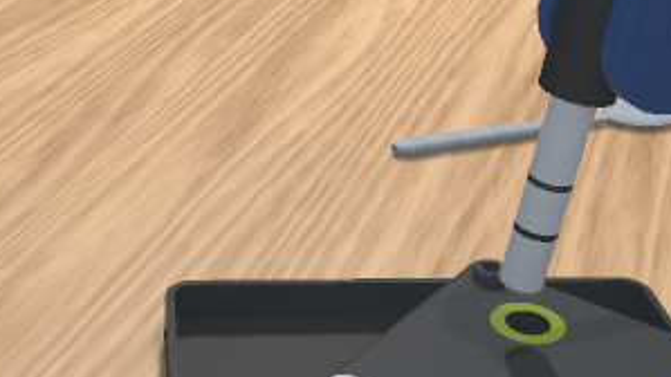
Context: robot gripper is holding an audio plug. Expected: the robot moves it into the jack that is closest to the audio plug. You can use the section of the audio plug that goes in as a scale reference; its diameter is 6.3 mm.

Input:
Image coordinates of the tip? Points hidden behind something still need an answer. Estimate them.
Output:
(519, 286)
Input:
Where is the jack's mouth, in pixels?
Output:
(527, 322)
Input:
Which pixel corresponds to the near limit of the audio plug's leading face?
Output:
(518, 293)
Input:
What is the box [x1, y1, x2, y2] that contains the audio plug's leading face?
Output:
[504, 278, 534, 295]
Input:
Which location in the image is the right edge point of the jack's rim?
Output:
(550, 327)
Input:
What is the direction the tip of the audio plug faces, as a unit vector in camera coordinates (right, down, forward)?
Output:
[-0.20, 0.90, 0.40]
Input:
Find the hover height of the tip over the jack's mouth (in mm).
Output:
6.5 mm
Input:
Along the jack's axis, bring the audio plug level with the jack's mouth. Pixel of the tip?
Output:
(512, 325)
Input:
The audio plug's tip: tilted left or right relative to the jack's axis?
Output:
left
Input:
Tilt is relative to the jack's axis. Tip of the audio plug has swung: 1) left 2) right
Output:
1
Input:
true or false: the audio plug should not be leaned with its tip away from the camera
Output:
false
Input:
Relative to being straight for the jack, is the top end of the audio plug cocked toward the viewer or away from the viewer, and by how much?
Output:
Away from the viewer, 3°
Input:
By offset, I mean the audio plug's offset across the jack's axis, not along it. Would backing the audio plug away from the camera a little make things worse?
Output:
No
